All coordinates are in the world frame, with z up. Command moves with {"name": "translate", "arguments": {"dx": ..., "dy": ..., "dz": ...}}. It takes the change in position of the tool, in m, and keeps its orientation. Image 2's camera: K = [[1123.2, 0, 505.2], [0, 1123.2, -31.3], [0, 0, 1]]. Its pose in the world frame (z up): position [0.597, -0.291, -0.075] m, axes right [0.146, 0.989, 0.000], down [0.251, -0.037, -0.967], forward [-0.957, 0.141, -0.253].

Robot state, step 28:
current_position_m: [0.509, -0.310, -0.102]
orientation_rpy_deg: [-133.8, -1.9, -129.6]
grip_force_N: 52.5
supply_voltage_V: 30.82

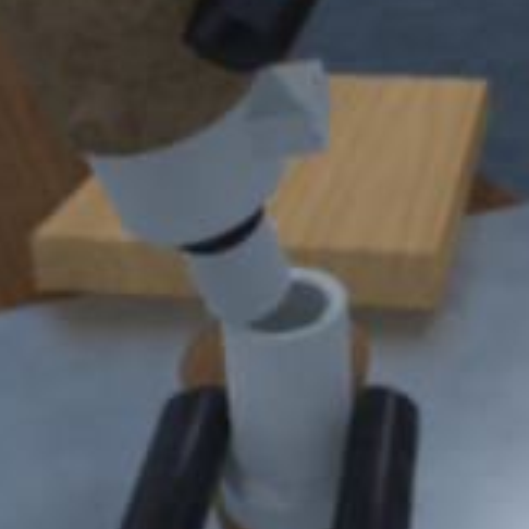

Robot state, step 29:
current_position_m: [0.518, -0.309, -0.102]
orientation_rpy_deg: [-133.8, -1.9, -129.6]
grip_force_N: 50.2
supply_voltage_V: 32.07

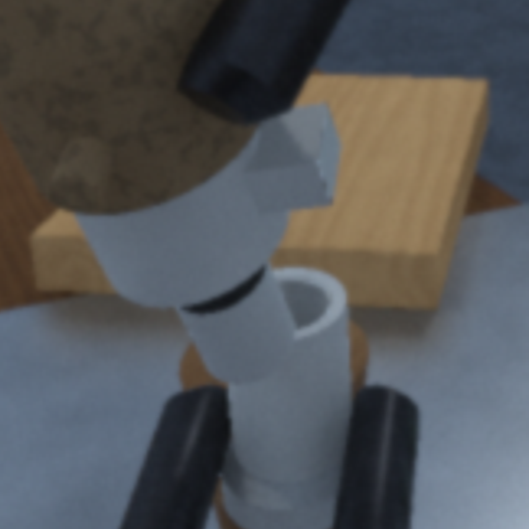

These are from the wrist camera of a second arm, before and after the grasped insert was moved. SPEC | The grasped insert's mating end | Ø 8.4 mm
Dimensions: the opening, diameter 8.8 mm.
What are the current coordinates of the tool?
[0.518, -0.309, -0.102]
